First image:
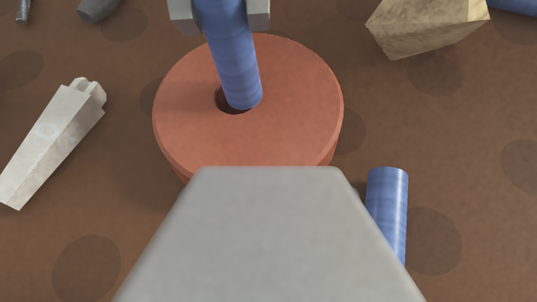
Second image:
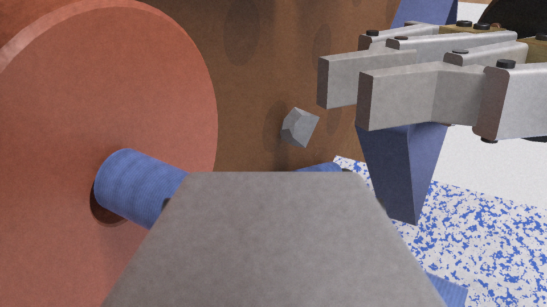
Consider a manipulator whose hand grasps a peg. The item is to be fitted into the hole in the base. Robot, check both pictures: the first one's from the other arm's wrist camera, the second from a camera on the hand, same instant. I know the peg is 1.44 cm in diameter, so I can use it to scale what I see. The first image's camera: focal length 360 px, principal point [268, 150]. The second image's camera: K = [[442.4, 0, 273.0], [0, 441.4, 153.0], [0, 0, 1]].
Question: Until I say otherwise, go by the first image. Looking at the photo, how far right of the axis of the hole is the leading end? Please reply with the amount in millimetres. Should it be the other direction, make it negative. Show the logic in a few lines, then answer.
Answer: Leading end at [244, 94], hole at [235, 96]
Gap along the axis ≈ 0.7 mm
Pushed straight in, it lands at [244, 95]
Its miss has a component of 8.9 px right
Scale that way ≈ 2.56 px/mm
Offset = 8.9 / 2.56 = 3.5 mm
So: 3.5
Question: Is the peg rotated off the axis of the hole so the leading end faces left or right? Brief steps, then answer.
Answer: Leading end at [244, 94]
30 mm back along its center line: [229, 35]
If it were straight, that would be at [234, 37]
The difference has a component of 5.6 px left
At about 3.16 px/mm, that's 5.6 / 3.16 = 1.8 mm
Its back end leans asin(1.8 / 30) = 3° that way, so its leading end points right
So: Right
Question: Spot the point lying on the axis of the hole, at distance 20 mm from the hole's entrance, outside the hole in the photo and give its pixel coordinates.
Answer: [228, 61]
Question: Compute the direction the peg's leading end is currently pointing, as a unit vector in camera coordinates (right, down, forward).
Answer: [0.10, 0.49, 0.87]
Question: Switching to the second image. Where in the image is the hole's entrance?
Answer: [121, 190]
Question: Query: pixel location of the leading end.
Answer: [120, 178]
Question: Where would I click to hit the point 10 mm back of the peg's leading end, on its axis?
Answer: [153, 193]
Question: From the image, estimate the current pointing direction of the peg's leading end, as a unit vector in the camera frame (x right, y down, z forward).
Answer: [-0.85, -0.30, 0.42]
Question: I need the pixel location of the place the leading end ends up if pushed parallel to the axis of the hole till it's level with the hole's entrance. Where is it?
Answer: [118, 177]
